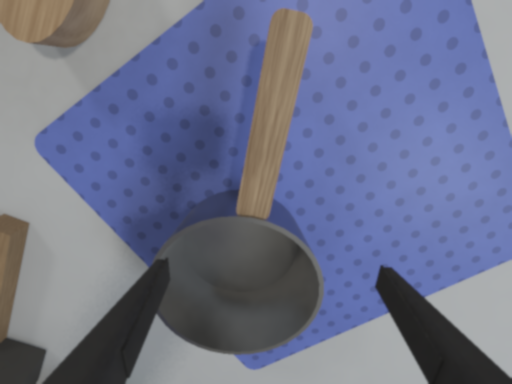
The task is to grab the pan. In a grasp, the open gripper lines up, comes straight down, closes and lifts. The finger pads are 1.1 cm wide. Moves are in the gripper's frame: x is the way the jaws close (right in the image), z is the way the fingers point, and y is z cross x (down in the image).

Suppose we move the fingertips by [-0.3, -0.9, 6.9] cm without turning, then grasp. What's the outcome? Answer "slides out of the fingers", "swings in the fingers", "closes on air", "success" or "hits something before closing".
closes on air

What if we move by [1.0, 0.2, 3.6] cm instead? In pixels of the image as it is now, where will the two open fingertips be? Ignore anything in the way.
[209, 227] and [368, 233]

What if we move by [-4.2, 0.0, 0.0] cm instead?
[62, 265] and [272, 272]
